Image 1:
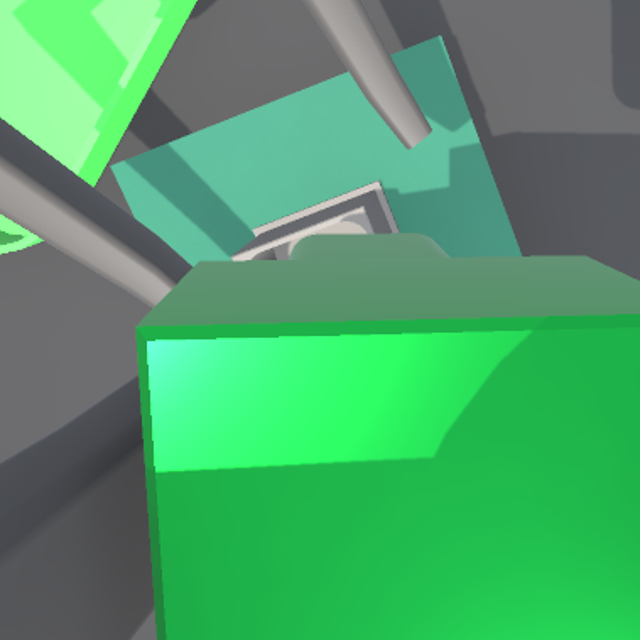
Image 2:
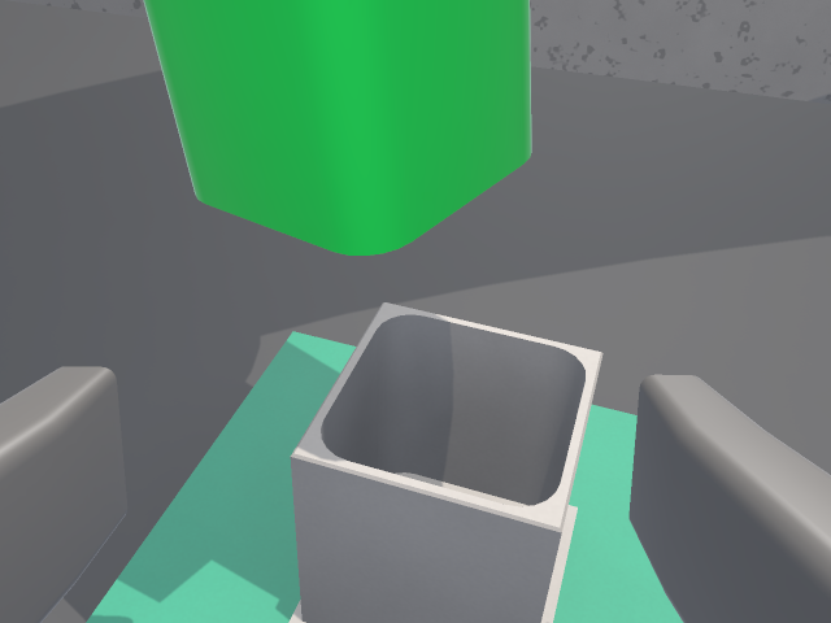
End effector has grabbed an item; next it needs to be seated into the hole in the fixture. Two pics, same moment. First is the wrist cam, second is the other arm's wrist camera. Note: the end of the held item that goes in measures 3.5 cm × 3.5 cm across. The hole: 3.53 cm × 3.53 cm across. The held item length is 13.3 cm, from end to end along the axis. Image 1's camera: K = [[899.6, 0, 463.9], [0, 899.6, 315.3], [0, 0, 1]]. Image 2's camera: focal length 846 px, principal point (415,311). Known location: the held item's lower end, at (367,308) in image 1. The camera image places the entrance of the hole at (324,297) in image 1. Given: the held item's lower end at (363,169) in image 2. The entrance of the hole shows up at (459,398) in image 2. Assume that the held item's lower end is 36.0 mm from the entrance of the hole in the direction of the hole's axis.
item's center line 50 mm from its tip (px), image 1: (380,361)
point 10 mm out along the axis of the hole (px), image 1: (319,305)
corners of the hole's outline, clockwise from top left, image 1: (238,260), (359,214), (408,333), (290,376)
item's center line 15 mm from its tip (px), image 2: (348,56)
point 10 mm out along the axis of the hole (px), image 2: (464,348)
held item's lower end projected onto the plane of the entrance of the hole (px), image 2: (363,373)
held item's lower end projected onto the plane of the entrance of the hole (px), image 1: (378,277)
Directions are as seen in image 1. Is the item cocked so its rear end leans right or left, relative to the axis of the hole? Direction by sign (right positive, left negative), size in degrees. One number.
8
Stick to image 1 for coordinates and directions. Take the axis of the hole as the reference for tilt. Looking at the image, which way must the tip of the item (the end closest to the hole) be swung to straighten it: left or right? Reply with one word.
right
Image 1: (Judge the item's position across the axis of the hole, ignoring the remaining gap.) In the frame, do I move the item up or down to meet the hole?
down
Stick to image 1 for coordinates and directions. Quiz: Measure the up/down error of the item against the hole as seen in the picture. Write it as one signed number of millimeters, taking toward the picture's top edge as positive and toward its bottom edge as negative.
+6 mm
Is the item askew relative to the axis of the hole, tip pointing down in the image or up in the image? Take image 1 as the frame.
down
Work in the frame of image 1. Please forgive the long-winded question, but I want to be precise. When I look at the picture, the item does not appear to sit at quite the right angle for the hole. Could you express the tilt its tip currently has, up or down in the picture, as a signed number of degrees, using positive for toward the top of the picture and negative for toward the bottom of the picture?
-3°
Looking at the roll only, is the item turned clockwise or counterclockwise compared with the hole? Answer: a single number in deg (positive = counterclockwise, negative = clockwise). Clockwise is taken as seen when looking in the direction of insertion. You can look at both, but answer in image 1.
-21
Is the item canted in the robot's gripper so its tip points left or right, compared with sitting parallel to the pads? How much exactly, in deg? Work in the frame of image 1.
left, 9°
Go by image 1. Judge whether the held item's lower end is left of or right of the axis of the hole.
right
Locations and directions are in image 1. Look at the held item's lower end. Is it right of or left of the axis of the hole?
right
